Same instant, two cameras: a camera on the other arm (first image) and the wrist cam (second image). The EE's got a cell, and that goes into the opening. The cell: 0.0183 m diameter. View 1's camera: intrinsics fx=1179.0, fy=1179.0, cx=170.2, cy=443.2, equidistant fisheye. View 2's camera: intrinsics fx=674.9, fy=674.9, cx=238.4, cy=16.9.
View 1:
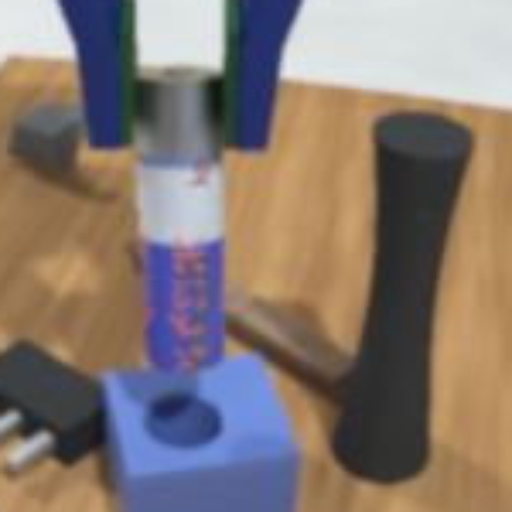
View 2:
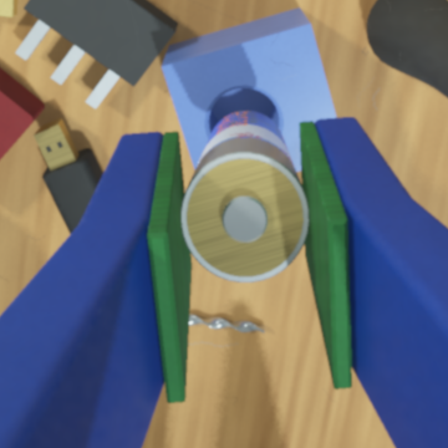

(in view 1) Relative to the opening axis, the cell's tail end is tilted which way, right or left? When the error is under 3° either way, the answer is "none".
none

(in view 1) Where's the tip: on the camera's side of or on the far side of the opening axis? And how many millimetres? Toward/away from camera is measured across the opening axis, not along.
Far side, 0.2 mm

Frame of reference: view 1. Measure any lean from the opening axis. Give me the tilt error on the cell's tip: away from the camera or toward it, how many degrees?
Toward the camera, 13°

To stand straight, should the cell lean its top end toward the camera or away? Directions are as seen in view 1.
toward
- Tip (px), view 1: (184, 356)
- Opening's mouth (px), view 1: (184, 418)
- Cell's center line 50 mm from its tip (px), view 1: (180, 141)
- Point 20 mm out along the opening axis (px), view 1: (184, 352)
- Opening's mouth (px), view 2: (244, 123)
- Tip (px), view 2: (246, 149)
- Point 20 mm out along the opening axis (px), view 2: (246, 152)
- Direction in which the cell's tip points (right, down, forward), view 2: [0.02, 0.05, 1.00]
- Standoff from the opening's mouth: 18.6 mm
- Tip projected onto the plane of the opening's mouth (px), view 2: (244, 122)
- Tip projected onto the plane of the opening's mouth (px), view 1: (184, 418)
